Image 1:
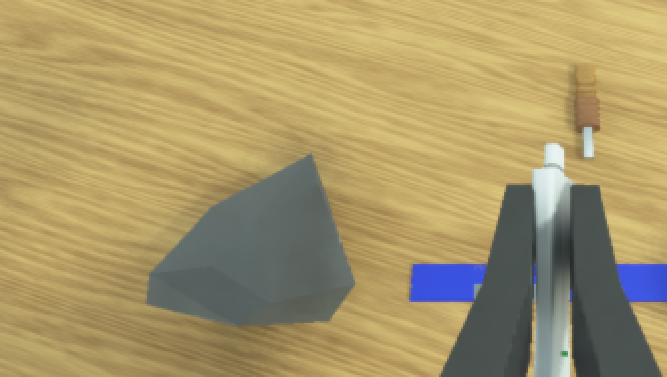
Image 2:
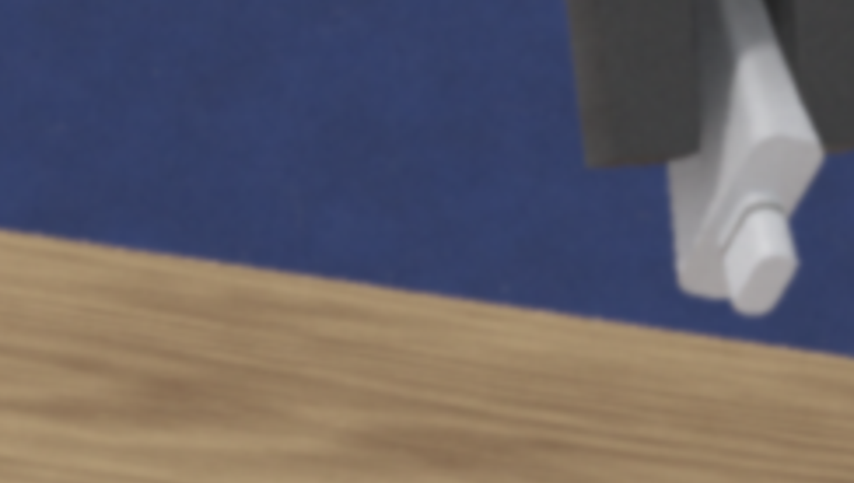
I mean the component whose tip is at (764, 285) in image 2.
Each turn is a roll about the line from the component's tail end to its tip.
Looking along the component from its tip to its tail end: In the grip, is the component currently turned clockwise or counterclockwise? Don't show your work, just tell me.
clockwise

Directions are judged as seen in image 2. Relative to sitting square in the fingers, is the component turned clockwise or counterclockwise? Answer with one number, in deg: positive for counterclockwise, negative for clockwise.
-19
